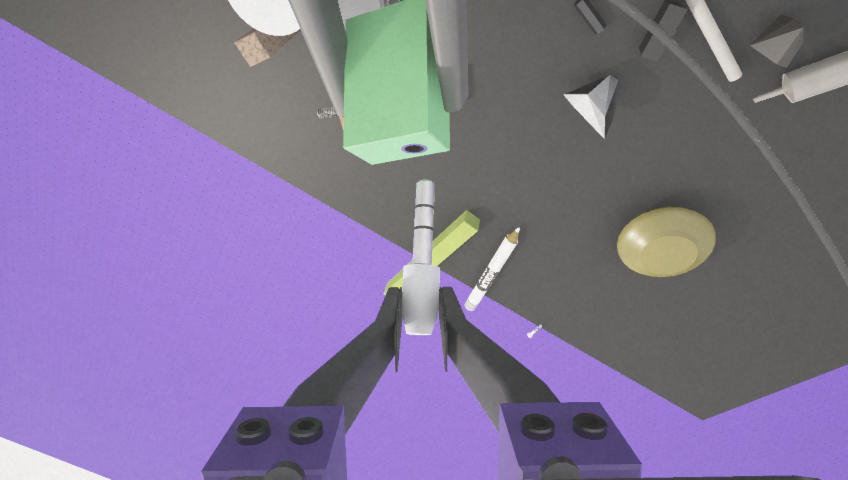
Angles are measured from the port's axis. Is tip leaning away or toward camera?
away

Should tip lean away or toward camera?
toward

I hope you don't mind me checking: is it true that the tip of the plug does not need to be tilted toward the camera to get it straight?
No

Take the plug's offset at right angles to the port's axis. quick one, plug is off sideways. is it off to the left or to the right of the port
to the right

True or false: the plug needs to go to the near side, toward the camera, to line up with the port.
True

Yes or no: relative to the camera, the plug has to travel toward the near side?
Yes

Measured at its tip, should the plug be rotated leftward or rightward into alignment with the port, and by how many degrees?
Leftward, 3°

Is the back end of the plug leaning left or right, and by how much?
Left, 3°
